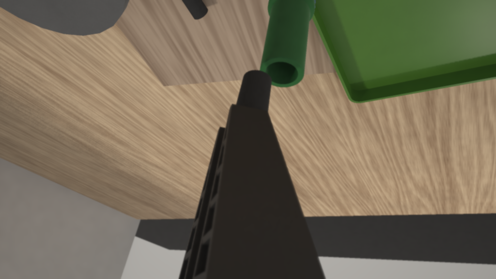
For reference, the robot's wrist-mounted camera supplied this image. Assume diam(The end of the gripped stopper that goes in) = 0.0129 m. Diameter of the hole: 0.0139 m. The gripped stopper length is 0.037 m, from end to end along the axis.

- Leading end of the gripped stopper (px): (257,80)
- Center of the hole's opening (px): (281,73)
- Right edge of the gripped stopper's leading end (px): (271,82)
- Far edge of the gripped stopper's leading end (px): (256,89)
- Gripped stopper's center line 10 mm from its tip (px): (253,99)
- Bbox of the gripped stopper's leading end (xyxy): [243, 69, 271, 89]
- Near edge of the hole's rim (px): (284,62)
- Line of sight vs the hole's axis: 48 degrees
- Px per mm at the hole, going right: 2.4
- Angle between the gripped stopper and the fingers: 9 degrees
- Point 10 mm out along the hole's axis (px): (279,91)
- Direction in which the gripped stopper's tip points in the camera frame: [0.15, -0.85, 0.50]
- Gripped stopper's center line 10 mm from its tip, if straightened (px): (253,99)
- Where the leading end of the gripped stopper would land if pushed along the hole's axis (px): (260,65)
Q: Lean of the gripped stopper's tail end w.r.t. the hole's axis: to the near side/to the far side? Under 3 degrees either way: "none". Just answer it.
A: none
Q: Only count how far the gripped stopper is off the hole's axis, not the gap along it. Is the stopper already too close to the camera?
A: Yes
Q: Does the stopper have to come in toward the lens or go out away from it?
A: out
